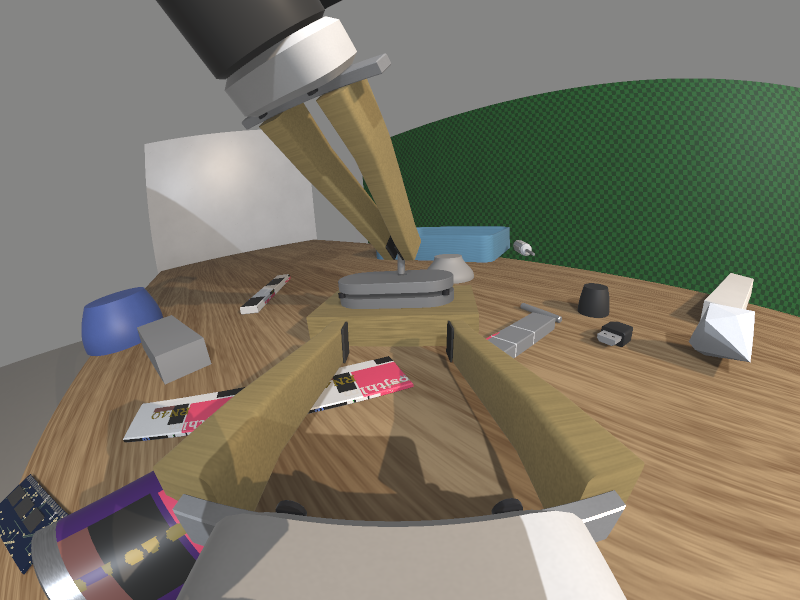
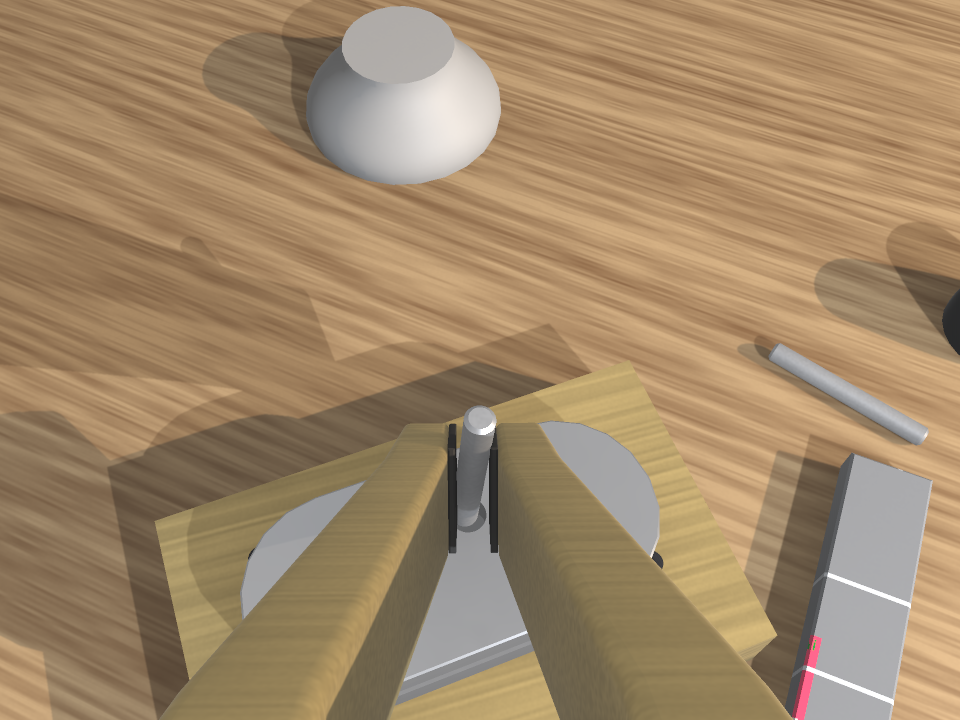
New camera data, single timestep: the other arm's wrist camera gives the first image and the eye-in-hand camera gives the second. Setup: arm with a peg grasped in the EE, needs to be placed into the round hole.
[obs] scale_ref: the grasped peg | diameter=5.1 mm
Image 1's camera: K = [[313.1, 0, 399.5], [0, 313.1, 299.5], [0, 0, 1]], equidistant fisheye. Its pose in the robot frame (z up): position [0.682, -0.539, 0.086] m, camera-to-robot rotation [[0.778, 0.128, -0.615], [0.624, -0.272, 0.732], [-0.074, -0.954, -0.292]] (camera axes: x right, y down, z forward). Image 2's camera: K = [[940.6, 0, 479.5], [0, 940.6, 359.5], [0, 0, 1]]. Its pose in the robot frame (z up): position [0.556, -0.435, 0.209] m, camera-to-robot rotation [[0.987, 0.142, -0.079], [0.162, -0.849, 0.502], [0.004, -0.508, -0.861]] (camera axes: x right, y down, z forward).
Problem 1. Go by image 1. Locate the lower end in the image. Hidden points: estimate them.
(401, 273)
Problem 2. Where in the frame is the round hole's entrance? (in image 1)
(402, 274)
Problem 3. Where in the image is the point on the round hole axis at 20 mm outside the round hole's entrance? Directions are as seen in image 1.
(400, 246)
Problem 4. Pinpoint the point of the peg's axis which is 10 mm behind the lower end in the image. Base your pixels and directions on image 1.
(401, 260)
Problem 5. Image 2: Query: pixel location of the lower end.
(464, 515)
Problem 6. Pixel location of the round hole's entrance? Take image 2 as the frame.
(468, 515)
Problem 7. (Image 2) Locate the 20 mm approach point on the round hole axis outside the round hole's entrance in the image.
(467, 473)
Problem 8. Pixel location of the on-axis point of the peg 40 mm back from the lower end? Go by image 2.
(479, 422)
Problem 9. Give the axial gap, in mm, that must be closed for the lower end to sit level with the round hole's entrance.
0.3 mm
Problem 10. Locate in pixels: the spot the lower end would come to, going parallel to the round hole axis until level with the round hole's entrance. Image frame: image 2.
(464, 515)
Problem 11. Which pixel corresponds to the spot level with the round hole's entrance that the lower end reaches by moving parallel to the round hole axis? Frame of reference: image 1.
(401, 274)
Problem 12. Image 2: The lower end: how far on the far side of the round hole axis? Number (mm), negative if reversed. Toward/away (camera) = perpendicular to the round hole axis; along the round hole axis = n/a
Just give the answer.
-0.1
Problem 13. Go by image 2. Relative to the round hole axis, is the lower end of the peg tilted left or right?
left
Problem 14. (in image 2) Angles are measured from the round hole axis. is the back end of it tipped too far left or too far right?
right
